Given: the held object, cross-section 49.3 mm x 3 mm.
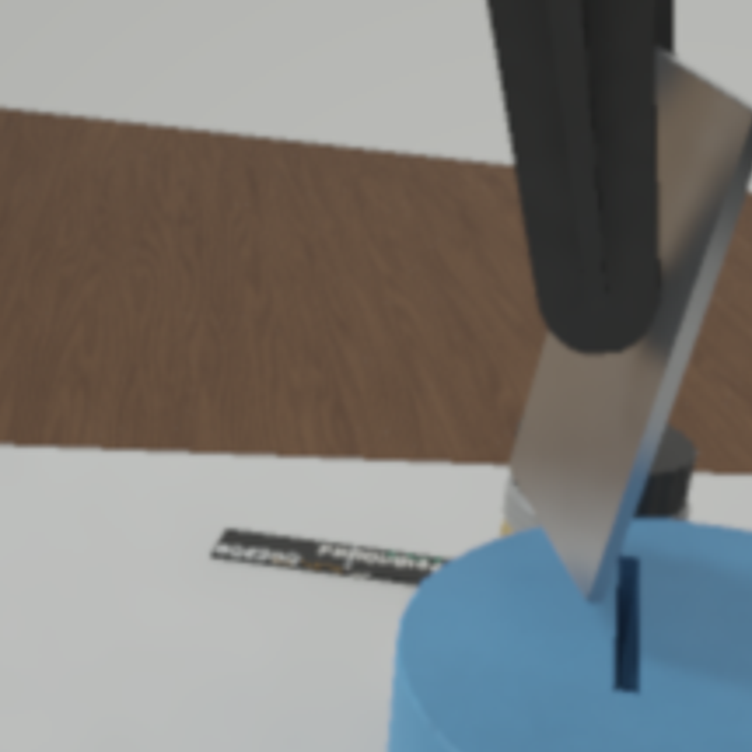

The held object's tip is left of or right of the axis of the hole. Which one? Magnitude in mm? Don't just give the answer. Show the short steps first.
Leading end at (551, 531), hole at (628, 618)
Gap along the axis ≈ 8.3 mm
Pushed straight in, it lands at (545, 572)
Its miss has a component of 88.7 px left
Scale that way ≈ 5.53 px/mm
Offset = 88.7 / 5.53 = 16.0 mm
Answer: left, 16.0 mm
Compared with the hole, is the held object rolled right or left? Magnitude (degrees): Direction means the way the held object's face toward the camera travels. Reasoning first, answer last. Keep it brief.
Across its leading end, its midline runs from (543, 530) to (558, 532)
Matched to the hole, that would run from (543, 529) to (559, 534)
So it's rolled about 21° right
Answer: right, 21°
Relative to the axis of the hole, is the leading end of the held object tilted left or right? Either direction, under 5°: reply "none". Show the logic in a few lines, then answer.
Leading end at (551, 531)
50 mm back along its center line: (636, 264)
If it were straight, that would be at (591, 253)
The difference has a component of 46.9 px right
At about 6.15 px/mm, that's 46.9 / 6.15 = 7.6 mm
Its rear end leans asin(7.6 / 50) = 9° that way, so its leading end points left
Answer: left
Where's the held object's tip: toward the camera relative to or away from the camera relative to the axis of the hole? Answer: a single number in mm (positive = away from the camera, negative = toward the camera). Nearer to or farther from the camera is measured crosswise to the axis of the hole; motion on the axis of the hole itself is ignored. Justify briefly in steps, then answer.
Leading end at (551, 531), hole at (628, 618)
Gap along the axis ≈ 8.3 mm
Pushed straight in, it lands at (545, 572)
Its miss has a component of 31.8 px away from the camera
Scale that way ≈ 2.52 px/mm
Offset = 31.8 / 2.52 = 12.6 mm
Answer: 12.6
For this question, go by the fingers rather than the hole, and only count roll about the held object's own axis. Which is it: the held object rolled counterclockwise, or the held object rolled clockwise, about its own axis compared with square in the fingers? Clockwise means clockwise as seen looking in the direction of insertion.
counterclockwise
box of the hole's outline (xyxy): [612, 554, 640, 694]
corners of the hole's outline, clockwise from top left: (617, 554), (640, 557), (640, 694), (612, 690)
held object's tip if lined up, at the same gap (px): (635, 576)
